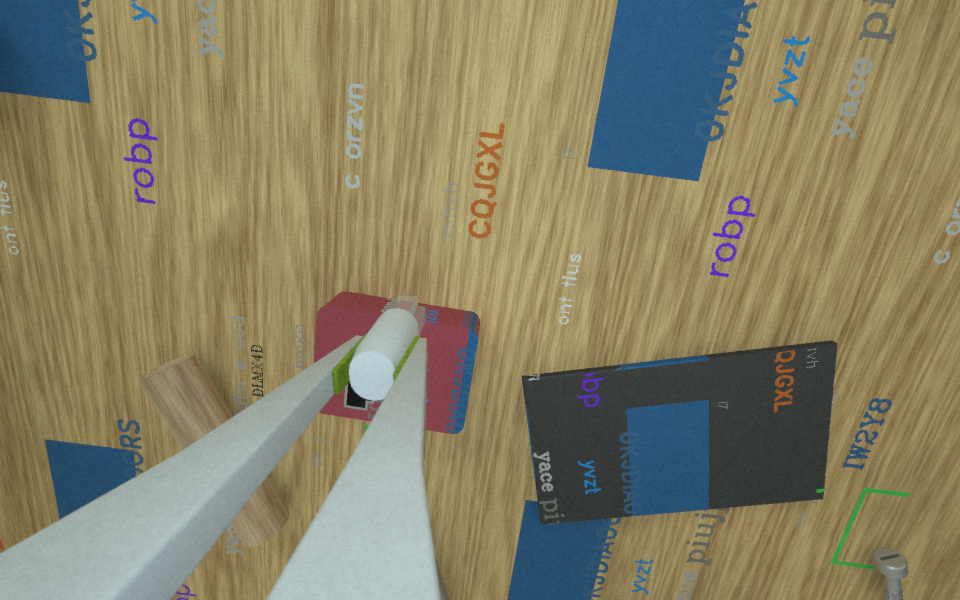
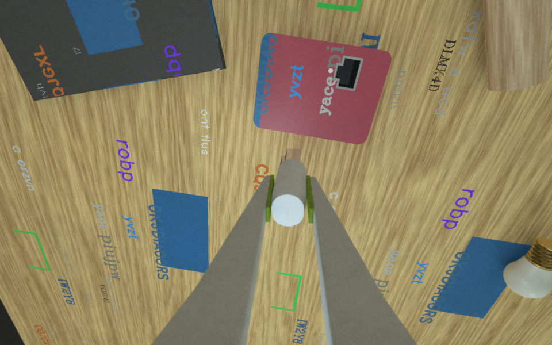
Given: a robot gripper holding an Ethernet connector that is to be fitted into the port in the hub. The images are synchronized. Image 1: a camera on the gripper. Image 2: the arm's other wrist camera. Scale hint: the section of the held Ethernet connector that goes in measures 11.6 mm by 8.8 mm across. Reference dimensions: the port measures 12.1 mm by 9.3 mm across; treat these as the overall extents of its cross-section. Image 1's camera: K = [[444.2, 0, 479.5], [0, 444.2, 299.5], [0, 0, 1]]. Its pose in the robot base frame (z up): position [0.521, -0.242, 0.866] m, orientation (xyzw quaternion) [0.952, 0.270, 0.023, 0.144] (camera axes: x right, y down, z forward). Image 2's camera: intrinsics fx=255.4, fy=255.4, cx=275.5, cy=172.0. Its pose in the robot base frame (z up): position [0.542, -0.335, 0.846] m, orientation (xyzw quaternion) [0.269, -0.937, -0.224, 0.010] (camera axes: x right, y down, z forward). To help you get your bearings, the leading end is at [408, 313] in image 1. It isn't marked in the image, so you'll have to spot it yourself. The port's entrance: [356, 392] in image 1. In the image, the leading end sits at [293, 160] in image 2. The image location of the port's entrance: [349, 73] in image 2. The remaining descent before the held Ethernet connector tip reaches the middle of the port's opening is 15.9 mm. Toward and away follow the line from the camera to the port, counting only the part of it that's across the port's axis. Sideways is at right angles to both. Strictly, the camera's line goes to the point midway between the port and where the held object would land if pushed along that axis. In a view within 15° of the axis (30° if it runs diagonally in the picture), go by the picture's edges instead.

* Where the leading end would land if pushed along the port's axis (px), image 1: [416, 298]
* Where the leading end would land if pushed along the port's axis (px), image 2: [294, 148]
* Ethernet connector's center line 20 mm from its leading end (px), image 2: [291, 178]
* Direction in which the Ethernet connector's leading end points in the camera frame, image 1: [0.03, -0.30, 0.95]

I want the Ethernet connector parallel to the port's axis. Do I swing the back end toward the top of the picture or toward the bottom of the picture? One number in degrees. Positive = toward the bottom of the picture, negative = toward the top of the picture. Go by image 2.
1

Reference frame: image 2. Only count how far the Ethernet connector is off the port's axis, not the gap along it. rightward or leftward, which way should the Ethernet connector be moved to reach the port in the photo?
rightward

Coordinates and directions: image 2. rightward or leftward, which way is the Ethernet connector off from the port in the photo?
leftward
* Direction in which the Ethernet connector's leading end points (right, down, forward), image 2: [0.11, -0.42, 0.90]

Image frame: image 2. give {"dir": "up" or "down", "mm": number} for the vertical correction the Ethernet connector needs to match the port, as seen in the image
{"dir": "up", "mm": 37.1}

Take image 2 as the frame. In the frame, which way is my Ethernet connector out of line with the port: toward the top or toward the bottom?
bottom
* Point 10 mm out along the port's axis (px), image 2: [352, 75]
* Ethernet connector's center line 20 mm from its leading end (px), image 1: [394, 337]
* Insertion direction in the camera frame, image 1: [0.03, -0.29, 0.96]

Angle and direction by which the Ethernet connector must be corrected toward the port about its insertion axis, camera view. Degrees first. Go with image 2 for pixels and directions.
8° clockwise

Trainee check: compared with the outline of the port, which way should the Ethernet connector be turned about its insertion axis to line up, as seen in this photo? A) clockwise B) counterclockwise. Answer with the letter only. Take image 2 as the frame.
A
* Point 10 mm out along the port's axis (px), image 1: [348, 406]
